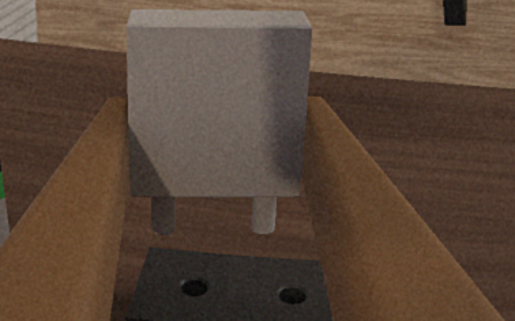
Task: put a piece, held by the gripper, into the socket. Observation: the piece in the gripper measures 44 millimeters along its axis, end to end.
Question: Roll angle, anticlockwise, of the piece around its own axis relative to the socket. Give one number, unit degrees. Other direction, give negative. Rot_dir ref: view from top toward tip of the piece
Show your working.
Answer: Across its tip, its midline runs from (152, 229) to (274, 229)
Matched to the socket, that would run from (153, 225) to (274, 234)
So it's rolled about 8° anticlockwise
Final answer: 8

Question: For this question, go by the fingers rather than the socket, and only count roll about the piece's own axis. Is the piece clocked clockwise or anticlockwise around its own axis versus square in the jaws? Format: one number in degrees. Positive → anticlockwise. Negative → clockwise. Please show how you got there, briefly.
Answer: Across its tip, its midline runs from (152, 229) to (274, 229)
Square in the fingers, that would run from (152, 229) to (274, 230)
So it's rolled about 1° anticlockwise
Final answer: 1

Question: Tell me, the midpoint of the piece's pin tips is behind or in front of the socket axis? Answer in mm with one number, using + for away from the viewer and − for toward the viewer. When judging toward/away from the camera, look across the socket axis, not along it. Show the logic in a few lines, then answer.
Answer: Tip at (213, 230), socket at (243, 290)
Gap along the axis ≈ 11.1 mm
Pushed straight in, it lands at (211, 274)
Its miss has a component of 15.6 px away from the viewer
Scale that way ≈ 3.06 px/mm
Offset = 15.6 / 3.06 = 5.1 mm
Final answer: 5.1

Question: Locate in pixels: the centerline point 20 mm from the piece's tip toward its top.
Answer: (215, 140)

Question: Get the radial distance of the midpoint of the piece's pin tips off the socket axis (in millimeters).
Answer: 8.2
